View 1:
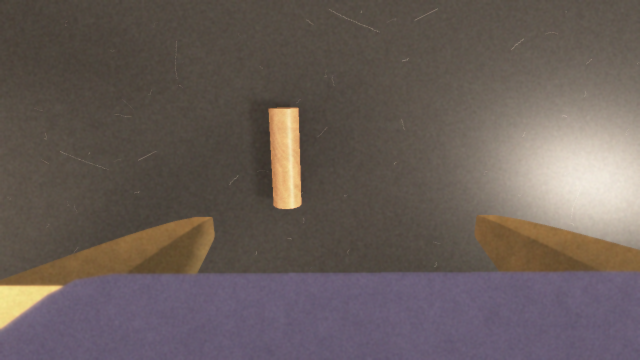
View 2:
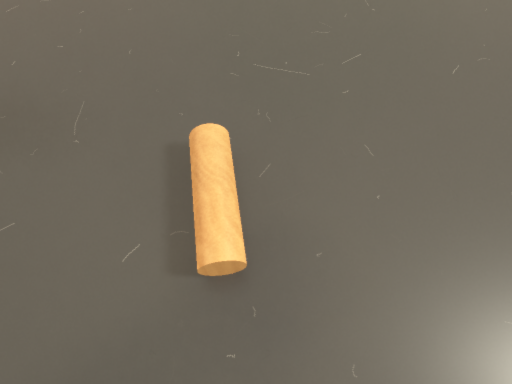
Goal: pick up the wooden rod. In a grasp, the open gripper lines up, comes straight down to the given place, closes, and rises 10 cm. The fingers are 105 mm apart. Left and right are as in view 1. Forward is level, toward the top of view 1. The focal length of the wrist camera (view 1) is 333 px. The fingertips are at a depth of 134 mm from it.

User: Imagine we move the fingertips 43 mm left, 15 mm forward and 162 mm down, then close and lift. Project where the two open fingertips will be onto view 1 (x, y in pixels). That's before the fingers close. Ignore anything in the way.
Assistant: (221, 137) and (343, 135)

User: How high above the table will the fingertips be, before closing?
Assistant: 23 mm

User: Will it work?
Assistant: No.

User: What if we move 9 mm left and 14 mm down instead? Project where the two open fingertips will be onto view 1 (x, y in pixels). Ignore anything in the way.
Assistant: (204, 214) and (441, 212)

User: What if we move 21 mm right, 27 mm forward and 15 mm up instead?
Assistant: (254, 170) and (567, 167)

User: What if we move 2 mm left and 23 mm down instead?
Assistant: (225, 207) and (449, 205)

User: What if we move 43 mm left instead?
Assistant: (108, 226) and (368, 224)
